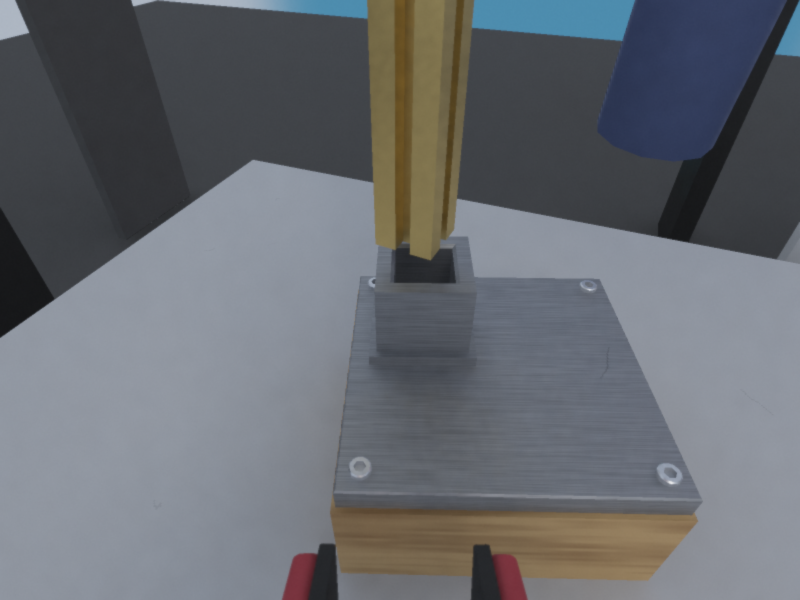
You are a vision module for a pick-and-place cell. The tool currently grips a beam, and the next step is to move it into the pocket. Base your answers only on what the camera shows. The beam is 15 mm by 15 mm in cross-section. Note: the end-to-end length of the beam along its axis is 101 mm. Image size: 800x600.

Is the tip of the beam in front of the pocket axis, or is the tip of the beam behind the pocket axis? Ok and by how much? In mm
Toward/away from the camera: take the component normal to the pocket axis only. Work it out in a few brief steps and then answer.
Tip at [415, 236], pocket at [424, 262]
Gap along the axis ≈ 7.9 mm
Pushed straight in, it lands at [414, 262]
Its miss has a component of 0.0 px away from the viewer
Scale that way ≈ 2.25 px/mm
Offset = 0.0 / 2.25 = 0.0 mm
Answer: 0.0 mm
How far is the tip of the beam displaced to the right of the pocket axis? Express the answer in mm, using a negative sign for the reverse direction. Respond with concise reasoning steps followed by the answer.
Tip at [415, 236], pocket at [424, 262]
Gap along the axis ≈ 7.9 mm
Pushed straight in, it lands at [414, 262]
Its miss has a component of 9.6 px to the left
Scale that way ≈ 3.79 px/mm
Offset = 9.6 / 3.79 = 2.5 mm
Answer: -2.5
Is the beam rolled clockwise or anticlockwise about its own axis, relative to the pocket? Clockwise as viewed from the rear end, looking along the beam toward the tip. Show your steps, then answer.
Across its tip, its midline runs from [389, 229] to [442, 244]
Matched to the pocket, that would run from [386, 236] to [445, 237]
So it's rolled about 26° clockwise
Answer: clockwise
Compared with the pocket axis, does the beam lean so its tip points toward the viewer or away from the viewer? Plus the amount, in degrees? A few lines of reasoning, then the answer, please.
Tip at [415, 236]
50 mm back along its center line: [422, 12]
If it were straight, that would be at [422, 12]
The difference has a component of 0.0 px away from the viewer
At about 1.13 px/mm, that's 0.0 / 1.13 = 0.0 mm
Its rear end leans asin(0.0 / 50) = 0° that way
Answer: 0°
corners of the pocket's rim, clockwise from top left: [395, 245], [452, 245], [456, 281], [393, 280]
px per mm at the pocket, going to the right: 3.8
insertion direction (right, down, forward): [0.00, 0.76, 0.65]
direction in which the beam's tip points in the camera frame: [0.00, 0.76, 0.65]
